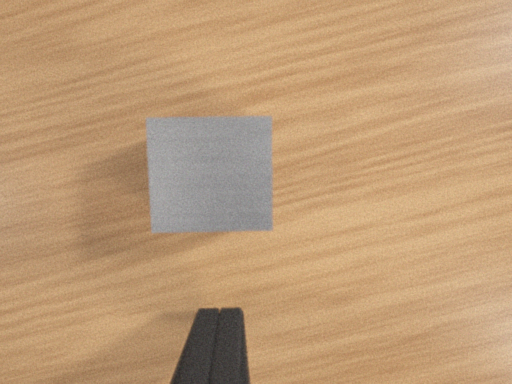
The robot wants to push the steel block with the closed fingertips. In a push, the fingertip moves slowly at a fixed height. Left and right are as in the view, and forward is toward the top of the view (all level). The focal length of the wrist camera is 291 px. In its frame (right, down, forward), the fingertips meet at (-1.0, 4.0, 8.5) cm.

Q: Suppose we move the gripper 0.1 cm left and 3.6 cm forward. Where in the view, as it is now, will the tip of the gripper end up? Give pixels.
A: (217, 207)

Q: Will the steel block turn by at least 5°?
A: No

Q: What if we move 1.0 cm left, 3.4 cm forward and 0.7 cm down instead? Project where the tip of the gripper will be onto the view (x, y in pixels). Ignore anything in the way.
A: (191, 211)
